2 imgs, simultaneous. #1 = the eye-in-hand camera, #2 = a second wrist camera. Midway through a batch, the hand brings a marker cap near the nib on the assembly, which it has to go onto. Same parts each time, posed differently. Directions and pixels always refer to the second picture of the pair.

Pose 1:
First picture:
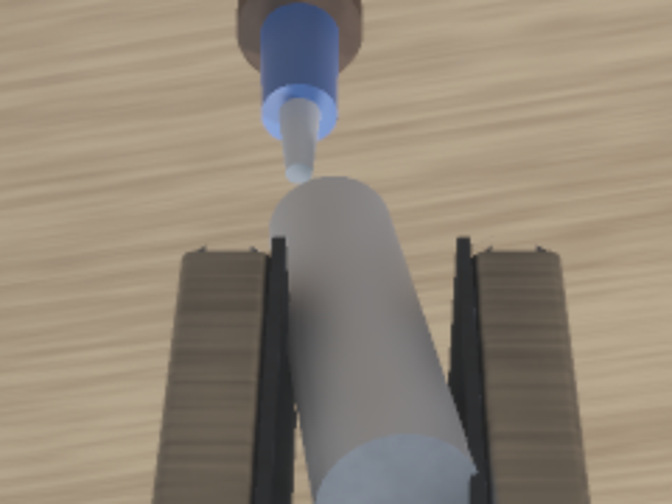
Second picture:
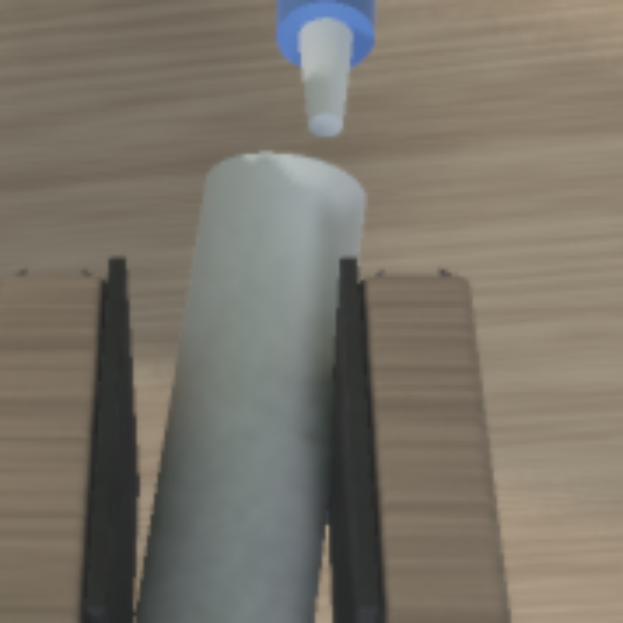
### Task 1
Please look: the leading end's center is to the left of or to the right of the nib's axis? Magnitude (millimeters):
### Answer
2.8 mm left

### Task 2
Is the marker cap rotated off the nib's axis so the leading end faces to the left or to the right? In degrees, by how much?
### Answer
6 degrees right

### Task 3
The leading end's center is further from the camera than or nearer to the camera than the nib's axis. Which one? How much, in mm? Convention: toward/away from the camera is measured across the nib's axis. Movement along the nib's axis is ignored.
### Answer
1.1 mm nearer
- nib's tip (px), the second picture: [325, 125]

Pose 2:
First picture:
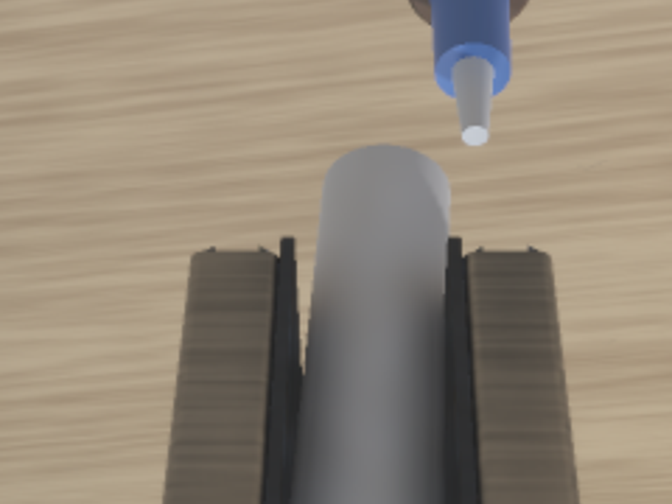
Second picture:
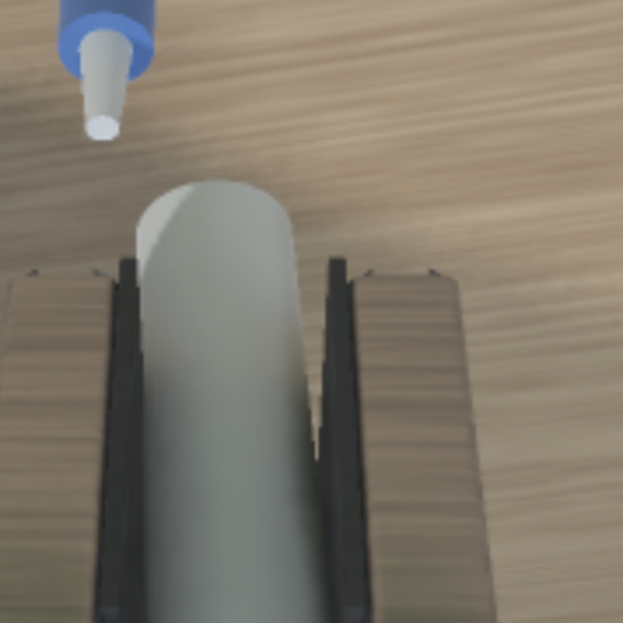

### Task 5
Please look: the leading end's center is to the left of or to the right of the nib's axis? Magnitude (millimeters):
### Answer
8.4 mm right

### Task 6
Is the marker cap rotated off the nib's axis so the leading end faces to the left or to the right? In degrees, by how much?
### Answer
2 degrees left

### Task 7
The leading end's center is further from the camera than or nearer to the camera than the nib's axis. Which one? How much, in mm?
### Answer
1.7 mm further
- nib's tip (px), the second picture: [102, 128]
